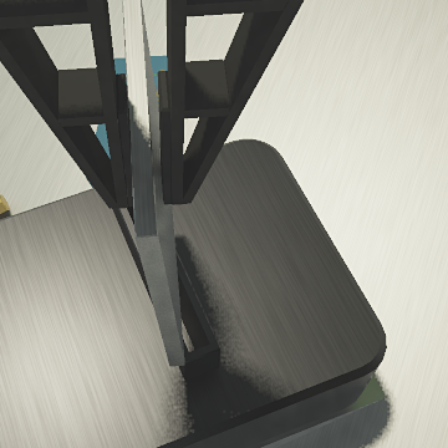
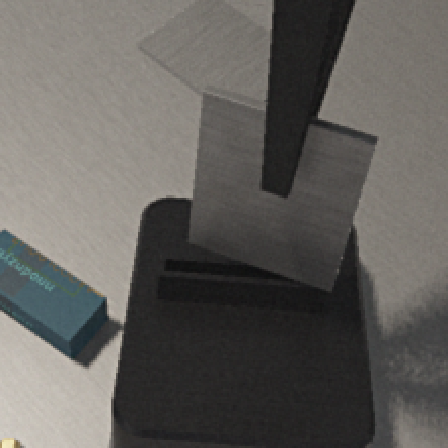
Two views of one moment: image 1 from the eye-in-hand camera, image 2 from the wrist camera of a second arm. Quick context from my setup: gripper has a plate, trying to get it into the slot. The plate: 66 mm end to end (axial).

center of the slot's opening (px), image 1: (160, 260)
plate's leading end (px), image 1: (170, 269)
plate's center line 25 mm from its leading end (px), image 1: (160, 221)
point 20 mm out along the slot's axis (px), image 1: (157, 219)
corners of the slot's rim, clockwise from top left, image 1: (117, 186), (136, 180), (210, 344), (189, 352)
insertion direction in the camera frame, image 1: [0.05, 0.49, 0.87]
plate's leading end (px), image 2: (260, 263)
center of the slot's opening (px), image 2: (243, 270)
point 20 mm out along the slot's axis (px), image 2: (248, 228)
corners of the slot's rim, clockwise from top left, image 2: (165, 258), (320, 271), (321, 283), (164, 270)
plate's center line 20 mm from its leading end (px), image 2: (267, 223)
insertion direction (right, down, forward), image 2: [-0.07, 0.72, 0.69]
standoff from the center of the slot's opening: 3.6 mm
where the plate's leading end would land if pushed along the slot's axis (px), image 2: (258, 270)
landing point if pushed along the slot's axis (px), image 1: (170, 276)

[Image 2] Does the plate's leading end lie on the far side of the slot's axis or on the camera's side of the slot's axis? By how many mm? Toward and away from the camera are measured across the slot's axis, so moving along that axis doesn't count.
1.0 mm to the far side

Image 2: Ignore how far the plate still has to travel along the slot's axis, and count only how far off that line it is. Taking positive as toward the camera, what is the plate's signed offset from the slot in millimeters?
-1.0 mm

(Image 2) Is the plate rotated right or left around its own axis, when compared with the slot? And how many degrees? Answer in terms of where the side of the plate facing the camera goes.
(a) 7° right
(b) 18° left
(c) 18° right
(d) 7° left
b

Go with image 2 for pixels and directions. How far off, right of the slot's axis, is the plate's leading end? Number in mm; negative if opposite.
5.2

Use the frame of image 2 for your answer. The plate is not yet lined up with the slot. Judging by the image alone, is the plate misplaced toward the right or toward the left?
Toward the right

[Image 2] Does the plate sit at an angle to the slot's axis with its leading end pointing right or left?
left

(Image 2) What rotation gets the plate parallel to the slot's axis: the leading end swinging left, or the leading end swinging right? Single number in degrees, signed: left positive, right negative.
-2

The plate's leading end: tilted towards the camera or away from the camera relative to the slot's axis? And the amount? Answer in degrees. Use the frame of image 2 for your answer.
4° away

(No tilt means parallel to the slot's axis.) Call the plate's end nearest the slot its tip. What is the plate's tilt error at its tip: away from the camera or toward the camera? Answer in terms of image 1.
The tip is off by 3° away from the camera.

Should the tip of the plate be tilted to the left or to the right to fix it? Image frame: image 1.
The tip should be tilted to the left.
